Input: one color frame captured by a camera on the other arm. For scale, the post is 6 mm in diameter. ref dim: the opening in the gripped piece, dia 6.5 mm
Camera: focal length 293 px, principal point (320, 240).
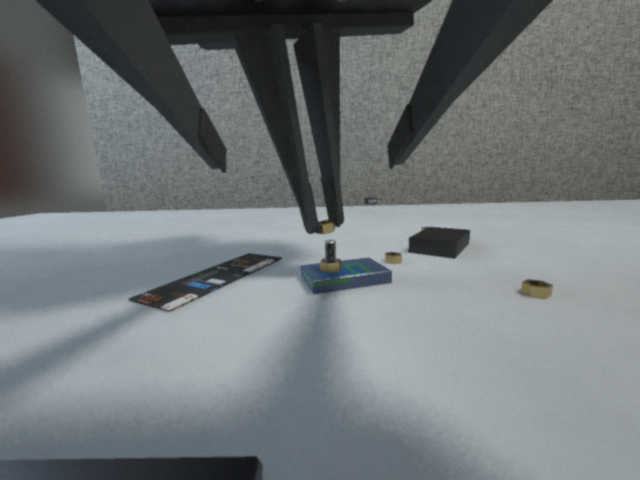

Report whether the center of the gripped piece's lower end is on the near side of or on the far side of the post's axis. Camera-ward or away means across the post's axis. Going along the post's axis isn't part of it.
Far side

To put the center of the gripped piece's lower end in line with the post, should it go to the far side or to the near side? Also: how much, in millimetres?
12 mm to the near side

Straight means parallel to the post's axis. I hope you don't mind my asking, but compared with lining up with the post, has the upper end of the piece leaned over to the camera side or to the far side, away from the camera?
Camera side

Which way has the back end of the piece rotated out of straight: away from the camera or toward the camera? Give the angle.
Toward the camera, 6°

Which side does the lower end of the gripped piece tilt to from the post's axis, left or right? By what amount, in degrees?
9° right

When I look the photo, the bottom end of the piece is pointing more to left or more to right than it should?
right
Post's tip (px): (330, 240)
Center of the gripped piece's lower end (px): (326, 231)
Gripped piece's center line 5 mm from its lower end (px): (324, 222)
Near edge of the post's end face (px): (330, 242)
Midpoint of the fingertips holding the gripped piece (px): (325, 228)
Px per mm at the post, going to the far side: 0.5
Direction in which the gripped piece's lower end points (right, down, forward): [0.18, 0.93, 0.31]
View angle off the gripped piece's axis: 73°
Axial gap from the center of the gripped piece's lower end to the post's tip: 2 mm
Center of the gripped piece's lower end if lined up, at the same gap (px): (330, 235)
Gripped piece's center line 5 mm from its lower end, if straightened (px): (325, 222)
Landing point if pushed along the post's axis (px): (326, 235)
